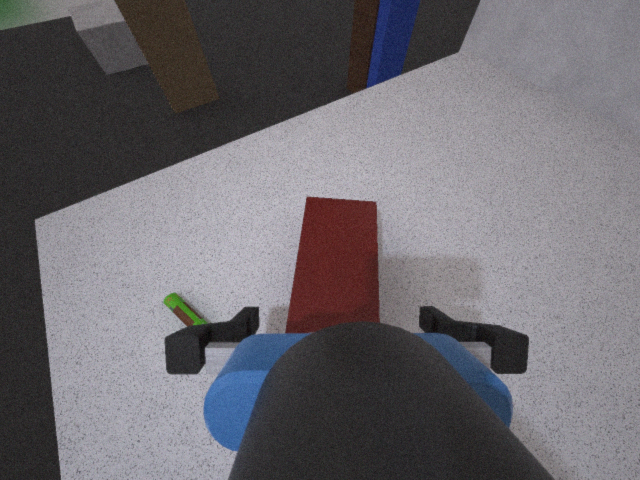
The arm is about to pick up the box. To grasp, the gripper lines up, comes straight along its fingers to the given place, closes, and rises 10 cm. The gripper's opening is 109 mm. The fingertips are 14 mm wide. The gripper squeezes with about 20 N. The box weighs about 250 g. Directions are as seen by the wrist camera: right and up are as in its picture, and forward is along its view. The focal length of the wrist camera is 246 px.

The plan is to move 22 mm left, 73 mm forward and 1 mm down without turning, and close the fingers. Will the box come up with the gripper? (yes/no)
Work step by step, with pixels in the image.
Open fingertips: (255, 294) and (366, 293)
Their height above the table: 51 mm
Way in: a finger hits the box at (379, 310).
Answer: no
